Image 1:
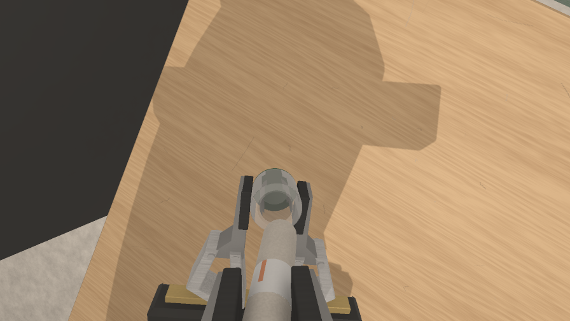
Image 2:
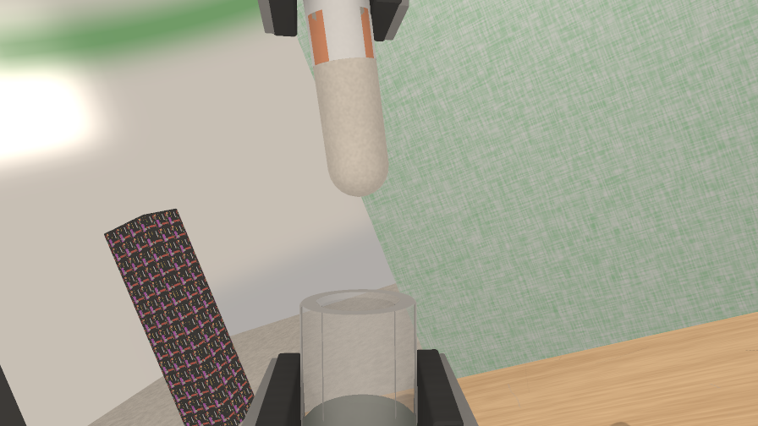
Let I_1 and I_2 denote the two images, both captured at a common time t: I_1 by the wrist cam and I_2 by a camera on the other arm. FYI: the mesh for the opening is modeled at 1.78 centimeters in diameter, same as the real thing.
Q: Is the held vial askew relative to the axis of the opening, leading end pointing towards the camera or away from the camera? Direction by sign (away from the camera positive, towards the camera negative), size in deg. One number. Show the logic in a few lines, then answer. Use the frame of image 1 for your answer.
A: Leading end at (281, 226)
30 mm back along its center line: (274, 273)
If it were straight, that would be at (285, 263)
The difference has a component of 9.5 px away from the camera
At about 2.42 px/mm, that's 9.5 / 2.42 = 3.9 mm
Its rear end leans asin(3.9 / 30) = 7° that way, so its leading end points towards the camera
=> -7
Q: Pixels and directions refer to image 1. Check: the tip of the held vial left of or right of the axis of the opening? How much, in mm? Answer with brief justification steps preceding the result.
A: Leading end at (281, 226), opening at (276, 208)
Gap along the axis ≈ 25.3 mm
Pushed straight in, it lands at (278, 205)
Its miss has a component of 2.9 px right
Scale that way ≈ 1.88 px/mm
Offset = 2.9 / 1.88 = 1.5 mm
=> 1.5 mm right
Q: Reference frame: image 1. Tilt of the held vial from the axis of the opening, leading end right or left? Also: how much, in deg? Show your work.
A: Leading end at (281, 226)
30 mm back along its center line: (274, 273)
If it were straight, that would be at (285, 263)
The difference has a component of 12.6 px left
At about 2.73 px/mm, that's 12.6 / 2.73 = 4.6 mm
Its rear end leans asin(4.6 / 30) = 9° that way, so its leading end points right
=> 9° right
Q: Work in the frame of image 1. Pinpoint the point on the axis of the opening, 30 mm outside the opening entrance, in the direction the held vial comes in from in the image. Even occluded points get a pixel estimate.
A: (278, 234)
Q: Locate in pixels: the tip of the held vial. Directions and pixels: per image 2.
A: (362, 195)
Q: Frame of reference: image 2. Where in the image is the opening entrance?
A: (358, 300)
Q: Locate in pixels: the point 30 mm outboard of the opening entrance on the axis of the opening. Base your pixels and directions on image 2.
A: (357, 176)
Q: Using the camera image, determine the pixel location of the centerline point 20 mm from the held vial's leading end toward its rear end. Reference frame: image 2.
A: (351, 112)
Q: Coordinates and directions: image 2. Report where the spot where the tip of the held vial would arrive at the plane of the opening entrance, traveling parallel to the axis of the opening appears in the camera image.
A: (363, 298)
